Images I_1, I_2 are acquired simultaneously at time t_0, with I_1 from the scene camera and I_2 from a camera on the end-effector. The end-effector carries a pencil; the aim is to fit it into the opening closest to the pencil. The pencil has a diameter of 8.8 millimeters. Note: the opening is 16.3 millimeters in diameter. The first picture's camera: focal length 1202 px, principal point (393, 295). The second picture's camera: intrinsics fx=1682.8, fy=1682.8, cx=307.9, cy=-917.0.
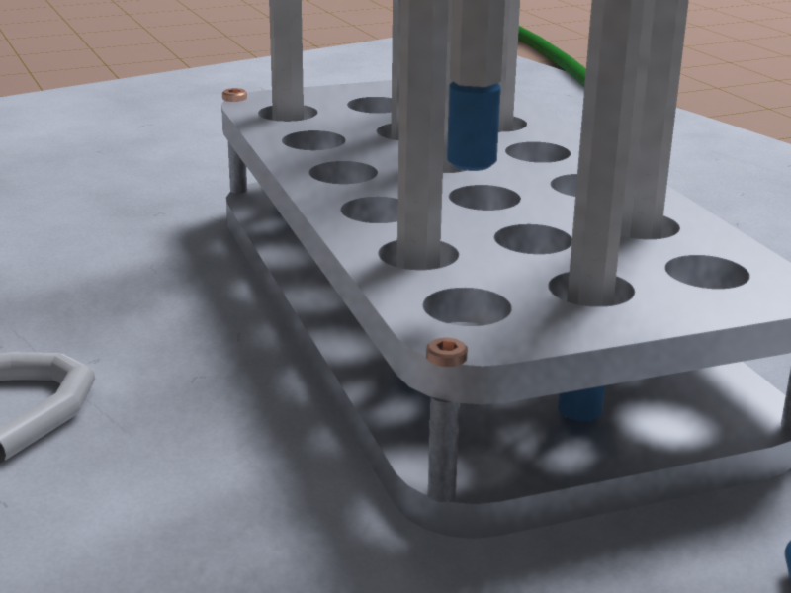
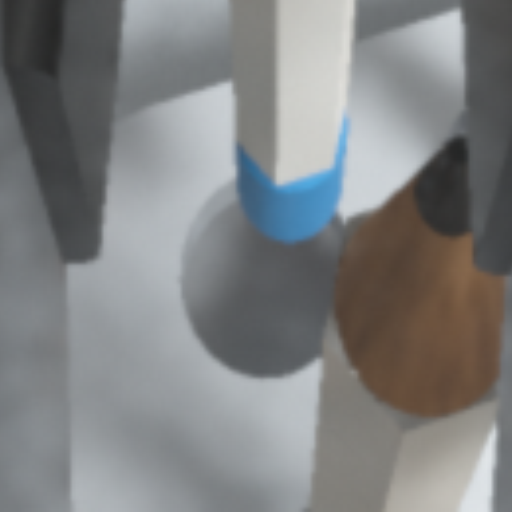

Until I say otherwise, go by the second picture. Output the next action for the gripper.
It's lined up and straight, so push it straight in.
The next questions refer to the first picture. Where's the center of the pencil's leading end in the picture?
(471, 164)
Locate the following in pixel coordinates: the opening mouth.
(467, 306)
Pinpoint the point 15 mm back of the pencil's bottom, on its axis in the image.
(475, 80)
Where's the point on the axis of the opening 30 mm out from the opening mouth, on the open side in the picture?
(474, 149)
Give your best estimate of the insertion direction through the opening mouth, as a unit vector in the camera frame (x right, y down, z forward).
[-0.01, 0.90, 0.43]
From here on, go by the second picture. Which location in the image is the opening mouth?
(267, 270)
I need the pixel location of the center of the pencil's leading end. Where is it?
(289, 182)
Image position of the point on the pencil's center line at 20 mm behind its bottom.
(291, 99)
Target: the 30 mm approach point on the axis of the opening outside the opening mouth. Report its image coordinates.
(267, 169)
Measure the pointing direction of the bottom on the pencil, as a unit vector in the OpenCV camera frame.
[-0.01, 0.74, 0.67]
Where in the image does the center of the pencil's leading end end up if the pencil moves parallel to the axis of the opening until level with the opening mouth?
(287, 269)
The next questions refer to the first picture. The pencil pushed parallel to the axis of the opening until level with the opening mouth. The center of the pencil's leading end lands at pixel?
(465, 301)
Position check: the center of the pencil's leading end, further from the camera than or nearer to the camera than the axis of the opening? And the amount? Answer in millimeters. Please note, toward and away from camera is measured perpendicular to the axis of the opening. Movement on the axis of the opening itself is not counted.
2 mm further
